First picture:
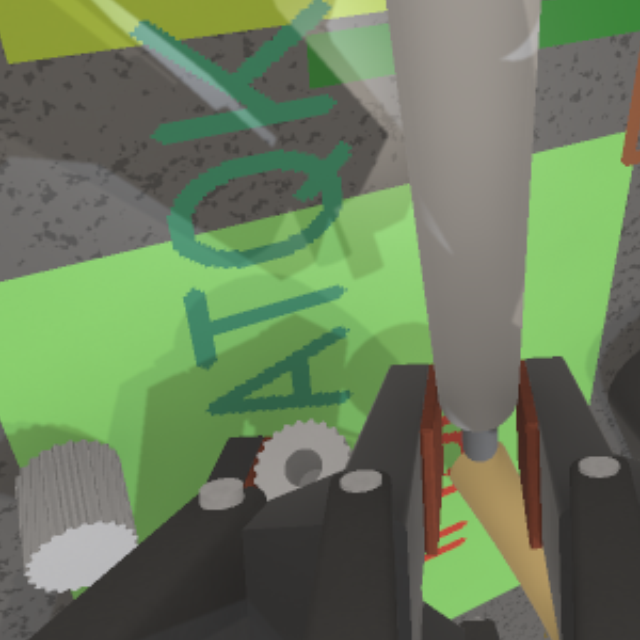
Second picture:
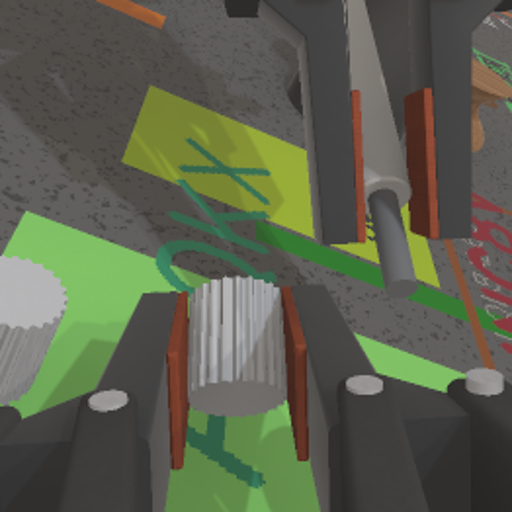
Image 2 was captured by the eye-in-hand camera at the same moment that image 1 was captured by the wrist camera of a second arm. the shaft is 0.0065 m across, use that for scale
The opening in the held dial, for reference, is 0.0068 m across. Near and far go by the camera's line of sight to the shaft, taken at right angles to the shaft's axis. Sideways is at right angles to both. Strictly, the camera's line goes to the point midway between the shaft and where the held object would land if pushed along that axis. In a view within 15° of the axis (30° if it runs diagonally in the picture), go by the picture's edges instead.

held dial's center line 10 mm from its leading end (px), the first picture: (311, 479)
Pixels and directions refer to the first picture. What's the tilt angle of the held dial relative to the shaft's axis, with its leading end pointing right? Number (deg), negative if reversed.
0
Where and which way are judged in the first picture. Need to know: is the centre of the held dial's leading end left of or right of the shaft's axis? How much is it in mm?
32 mm left
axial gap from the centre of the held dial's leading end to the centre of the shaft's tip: 1 mm
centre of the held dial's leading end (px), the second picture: (236, 298)
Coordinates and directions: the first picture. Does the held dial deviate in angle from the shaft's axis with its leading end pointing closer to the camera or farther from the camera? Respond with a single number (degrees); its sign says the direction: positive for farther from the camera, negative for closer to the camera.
-6
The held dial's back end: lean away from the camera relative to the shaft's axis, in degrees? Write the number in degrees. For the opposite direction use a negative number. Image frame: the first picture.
6
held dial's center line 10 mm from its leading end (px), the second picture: (236, 348)
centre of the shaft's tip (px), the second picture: (401, 289)
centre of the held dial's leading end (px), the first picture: (303, 467)
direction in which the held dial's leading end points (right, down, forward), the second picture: [-0.05, -0.77, 0.64]
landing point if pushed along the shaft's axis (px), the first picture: (301, 464)
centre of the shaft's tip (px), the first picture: (480, 444)
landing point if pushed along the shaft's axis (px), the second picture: (236, 292)
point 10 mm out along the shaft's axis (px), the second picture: (411, 334)
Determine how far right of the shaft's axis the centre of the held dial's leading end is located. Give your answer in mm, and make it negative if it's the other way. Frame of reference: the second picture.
-32
